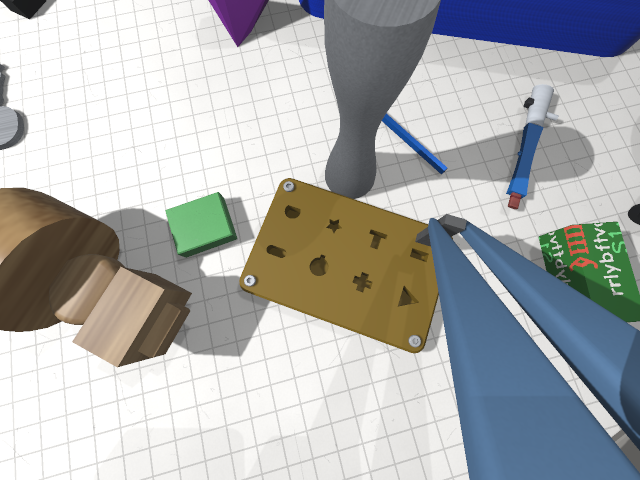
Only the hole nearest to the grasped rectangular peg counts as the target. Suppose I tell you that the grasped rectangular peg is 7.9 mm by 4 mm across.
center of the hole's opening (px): (419, 255)
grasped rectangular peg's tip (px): (424, 240)
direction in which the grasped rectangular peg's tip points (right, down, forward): [-0.06, 0.21, 0.98]
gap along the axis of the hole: 3 mm
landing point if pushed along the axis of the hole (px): (422, 241)
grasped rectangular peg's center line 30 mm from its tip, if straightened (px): (449, 222)
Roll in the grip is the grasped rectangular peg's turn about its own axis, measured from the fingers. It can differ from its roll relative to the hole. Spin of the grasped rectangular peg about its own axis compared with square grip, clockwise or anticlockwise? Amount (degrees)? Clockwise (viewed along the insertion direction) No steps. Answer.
clockwise, 17°
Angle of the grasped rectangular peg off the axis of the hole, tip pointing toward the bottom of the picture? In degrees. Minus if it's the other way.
0
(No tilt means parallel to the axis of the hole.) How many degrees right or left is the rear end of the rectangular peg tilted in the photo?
3° right.
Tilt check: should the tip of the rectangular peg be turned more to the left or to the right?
right
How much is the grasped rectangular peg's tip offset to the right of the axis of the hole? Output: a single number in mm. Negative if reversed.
2
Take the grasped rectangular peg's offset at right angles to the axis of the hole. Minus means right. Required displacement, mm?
2 mm
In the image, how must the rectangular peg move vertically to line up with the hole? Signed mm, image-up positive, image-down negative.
-7 mm
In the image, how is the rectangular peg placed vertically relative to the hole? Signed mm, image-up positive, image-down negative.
+7 mm
